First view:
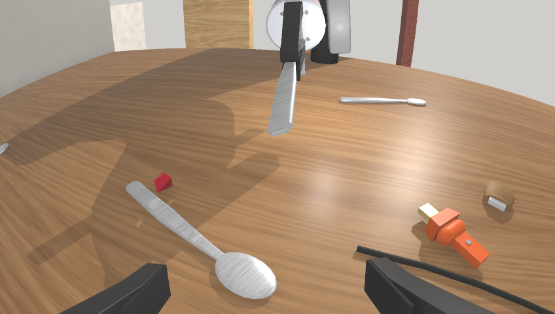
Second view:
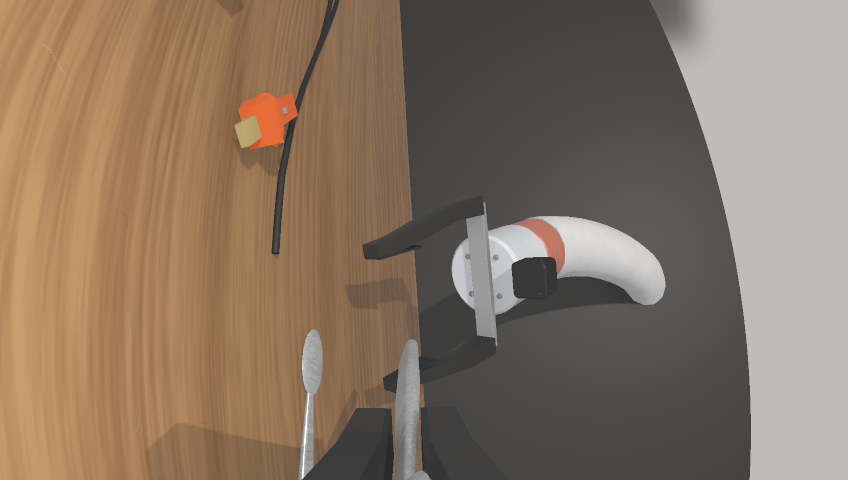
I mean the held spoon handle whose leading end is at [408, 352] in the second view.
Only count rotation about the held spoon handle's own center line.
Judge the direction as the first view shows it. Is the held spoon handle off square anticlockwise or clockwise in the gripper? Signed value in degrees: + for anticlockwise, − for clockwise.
+20
